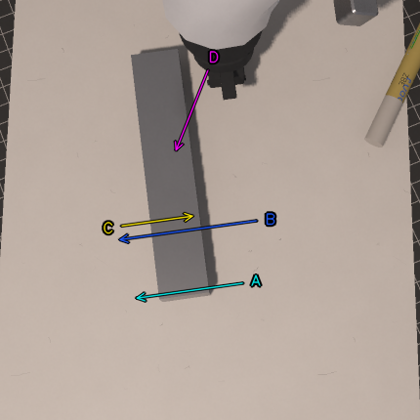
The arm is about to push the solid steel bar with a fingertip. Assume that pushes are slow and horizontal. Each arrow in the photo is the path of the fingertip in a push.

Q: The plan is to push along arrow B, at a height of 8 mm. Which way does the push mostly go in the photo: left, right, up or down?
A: left

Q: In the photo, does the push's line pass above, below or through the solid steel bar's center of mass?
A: Below it

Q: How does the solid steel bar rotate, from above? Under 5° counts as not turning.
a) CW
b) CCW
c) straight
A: a
